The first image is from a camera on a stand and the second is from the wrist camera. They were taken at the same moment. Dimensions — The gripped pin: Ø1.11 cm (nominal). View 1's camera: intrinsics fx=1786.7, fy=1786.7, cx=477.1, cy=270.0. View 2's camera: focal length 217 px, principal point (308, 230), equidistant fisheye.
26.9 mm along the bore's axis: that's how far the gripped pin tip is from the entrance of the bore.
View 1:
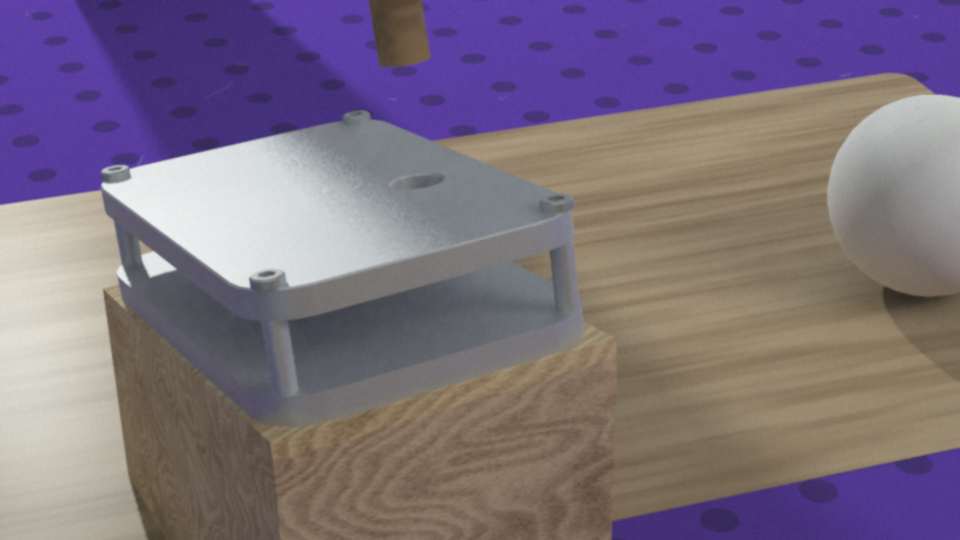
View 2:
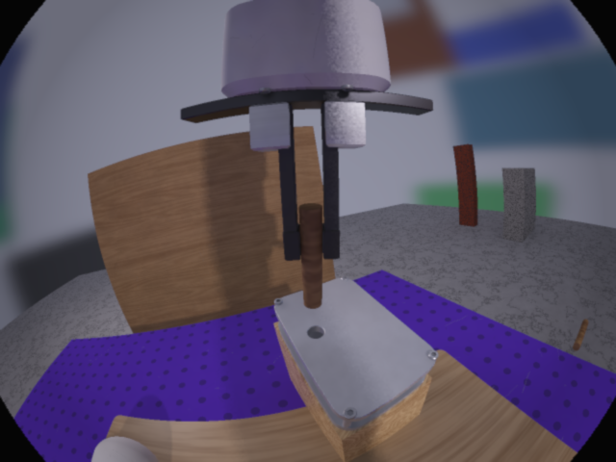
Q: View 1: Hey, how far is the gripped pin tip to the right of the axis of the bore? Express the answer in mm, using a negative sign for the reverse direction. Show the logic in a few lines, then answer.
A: Leading end at (404, 60), bore at (416, 181)
Gap along the axis ≈ 26.9 mm
Pushed straight in, it lands at (420, 181)
Its miss has a component of 3.5 px to the right
Scale that way ≈ 4.59 px/mm
Offset = 3.5 / 4.59 = 0.8 mm
Answer: 0.8
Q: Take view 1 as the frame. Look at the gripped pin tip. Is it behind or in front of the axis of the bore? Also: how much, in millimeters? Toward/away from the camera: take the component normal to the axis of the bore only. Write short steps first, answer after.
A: View 1: leading end at (404, 60), bore at (416, 181)
View 2: leading end at (312, 302), bore at (315, 331)
Let g be the gap along the axis, d the offset away from view 1's camera, and s the offset to the right in view 1
s ≈ 0.8 mm
In view 1 it looks 25.7 mm out along the axis: 0.96 g + 0.27 d = 25.7
In view 2 it looks 18.0 mm out along the axis: 0.65 g - 0.76 d - 0.02 s = 18.0
Solving: g = 27.0 mm, d = -0.7 mm
Answer: 0.7 mm in front
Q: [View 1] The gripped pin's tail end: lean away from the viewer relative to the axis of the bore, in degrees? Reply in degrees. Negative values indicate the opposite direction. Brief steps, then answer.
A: If it were straight, the gripped pin would be seen about 78° from end-on
It's seen about 79° from end-on
Its tail end leans 79 - 78 = 1° away from the viewer, so its leading end points toward the viewer
Answer: 1
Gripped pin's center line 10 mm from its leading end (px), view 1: (397, 14)
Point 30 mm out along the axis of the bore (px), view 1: (399, 46)
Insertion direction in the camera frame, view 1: [0.11, 0.94, 0.32]
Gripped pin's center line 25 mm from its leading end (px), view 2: (312, 268)
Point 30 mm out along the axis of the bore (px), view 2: (314, 299)
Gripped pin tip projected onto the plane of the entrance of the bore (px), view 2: (314, 331)
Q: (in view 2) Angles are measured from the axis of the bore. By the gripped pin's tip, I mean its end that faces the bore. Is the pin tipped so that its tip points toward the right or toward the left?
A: Its tip points toward the left.
